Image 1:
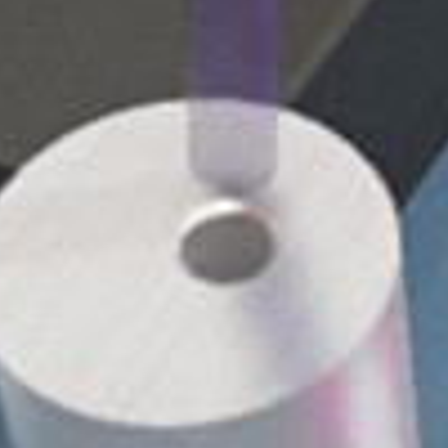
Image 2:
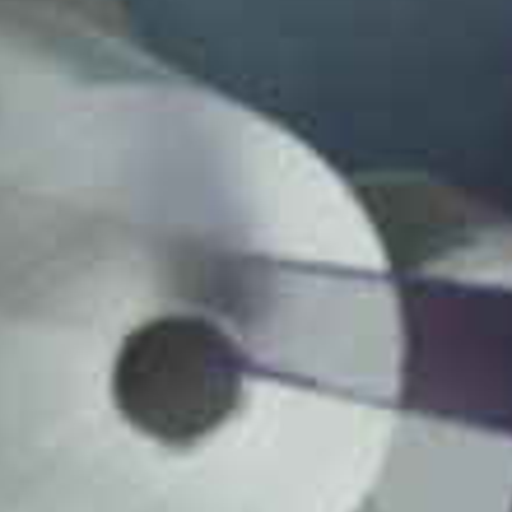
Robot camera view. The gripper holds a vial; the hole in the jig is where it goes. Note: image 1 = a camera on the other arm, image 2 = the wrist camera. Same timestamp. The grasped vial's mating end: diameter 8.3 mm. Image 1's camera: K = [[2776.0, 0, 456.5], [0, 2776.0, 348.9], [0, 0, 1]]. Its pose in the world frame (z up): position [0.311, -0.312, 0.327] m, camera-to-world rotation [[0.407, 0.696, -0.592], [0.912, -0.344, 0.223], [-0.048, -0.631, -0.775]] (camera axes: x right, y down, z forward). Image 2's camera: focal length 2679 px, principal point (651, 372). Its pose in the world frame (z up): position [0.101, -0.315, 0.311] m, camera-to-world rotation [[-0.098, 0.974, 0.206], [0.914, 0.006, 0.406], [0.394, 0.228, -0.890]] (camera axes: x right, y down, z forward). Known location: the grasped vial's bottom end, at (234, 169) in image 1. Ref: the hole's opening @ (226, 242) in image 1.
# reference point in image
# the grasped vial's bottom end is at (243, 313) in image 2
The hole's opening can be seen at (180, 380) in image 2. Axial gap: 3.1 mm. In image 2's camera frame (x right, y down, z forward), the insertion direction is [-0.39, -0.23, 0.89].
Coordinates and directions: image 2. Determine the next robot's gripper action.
Swing the vial's tail end 9.3 degrees left and 6.8 degrees down in the image, pivoting on its leading end. Shift the vial 3.8 mm left and 5.0 mm down in the image. Then slide it straight in.
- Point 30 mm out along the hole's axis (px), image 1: (186, 7)
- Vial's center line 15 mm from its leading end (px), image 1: (230, 35)
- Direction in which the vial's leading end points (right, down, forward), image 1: [-0.03, 0.76, 0.65]
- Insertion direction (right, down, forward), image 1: [0.05, 0.63, 0.77]
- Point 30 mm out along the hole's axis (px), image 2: (302, 499)
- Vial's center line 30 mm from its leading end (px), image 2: (454, 351)
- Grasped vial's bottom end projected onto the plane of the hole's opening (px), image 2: (231, 304)
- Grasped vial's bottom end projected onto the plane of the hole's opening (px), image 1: (237, 192)

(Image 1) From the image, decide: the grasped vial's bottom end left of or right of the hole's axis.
Right

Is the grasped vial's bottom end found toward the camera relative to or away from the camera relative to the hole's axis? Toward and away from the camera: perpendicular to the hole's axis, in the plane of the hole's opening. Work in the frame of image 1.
Away

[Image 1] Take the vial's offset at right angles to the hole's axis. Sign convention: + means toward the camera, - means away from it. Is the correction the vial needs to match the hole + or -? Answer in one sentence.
The correction is +.
